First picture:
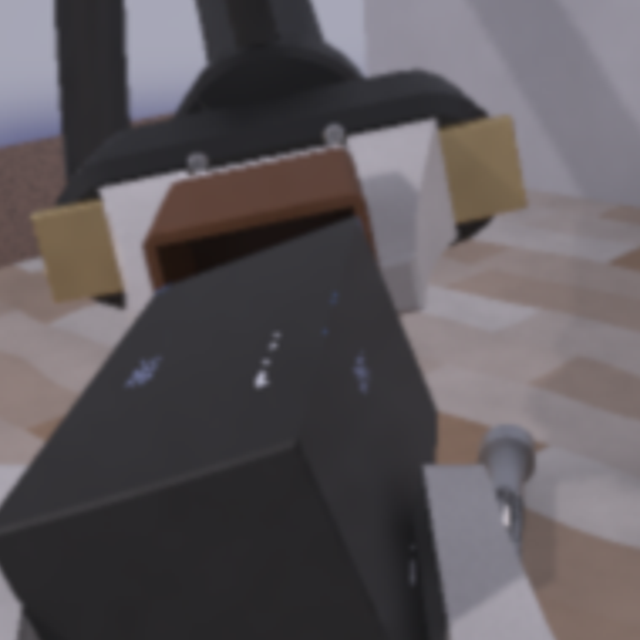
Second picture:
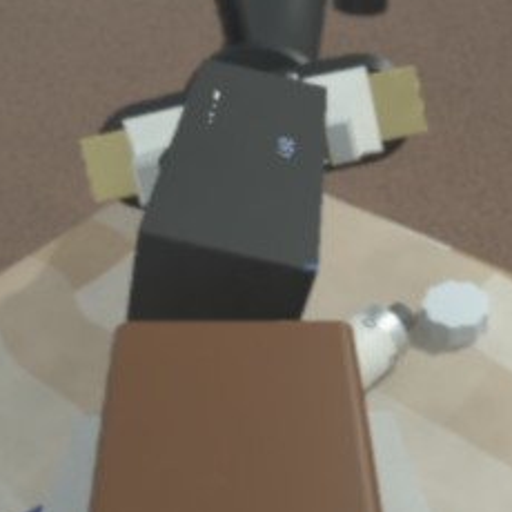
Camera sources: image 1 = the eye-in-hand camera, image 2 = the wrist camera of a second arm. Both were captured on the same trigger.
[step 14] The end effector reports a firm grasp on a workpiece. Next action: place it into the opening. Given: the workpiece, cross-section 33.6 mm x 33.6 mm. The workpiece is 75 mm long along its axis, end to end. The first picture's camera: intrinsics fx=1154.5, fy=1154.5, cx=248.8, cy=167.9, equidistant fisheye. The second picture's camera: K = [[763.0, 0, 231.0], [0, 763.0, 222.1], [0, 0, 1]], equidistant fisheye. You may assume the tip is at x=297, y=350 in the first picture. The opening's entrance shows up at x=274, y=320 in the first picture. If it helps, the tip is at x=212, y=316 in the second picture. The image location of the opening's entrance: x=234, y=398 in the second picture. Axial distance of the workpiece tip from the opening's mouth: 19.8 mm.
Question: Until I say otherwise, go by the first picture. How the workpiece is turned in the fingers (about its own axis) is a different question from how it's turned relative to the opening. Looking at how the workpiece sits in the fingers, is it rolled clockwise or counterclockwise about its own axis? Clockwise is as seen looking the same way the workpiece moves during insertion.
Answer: counterclockwise
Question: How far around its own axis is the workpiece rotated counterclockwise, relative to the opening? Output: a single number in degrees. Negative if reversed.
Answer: 11
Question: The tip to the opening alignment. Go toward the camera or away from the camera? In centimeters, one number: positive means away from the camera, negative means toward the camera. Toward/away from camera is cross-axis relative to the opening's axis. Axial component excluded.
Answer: 0.2
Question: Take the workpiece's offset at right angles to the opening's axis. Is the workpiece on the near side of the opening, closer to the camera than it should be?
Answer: Yes
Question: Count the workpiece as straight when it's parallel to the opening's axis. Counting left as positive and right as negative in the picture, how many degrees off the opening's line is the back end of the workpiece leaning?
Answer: 7°
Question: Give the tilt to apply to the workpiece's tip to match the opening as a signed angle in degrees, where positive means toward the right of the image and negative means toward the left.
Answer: -7°
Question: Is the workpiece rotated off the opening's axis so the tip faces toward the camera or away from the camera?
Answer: toward
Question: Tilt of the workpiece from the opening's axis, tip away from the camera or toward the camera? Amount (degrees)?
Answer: toward, 2°
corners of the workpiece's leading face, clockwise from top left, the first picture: x=161, y=291, x=355, y=219, x=433, y=407, x=244, y=469
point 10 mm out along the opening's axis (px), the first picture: x=273, y=340
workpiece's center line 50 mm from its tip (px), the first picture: x=245, y=509
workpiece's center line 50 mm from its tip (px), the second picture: x=242, y=175
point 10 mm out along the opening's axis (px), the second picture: x=233, y=357
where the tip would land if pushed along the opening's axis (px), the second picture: x=210, y=394
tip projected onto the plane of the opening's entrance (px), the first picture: x=296, y=310
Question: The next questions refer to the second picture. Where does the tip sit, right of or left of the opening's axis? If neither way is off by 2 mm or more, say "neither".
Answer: left
